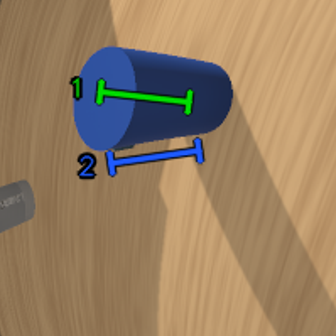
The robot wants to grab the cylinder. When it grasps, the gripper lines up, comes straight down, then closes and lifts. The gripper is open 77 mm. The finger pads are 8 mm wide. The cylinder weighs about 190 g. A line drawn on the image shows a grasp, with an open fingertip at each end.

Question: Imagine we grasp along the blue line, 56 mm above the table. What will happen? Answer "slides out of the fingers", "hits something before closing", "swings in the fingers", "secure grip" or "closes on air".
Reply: closes on air
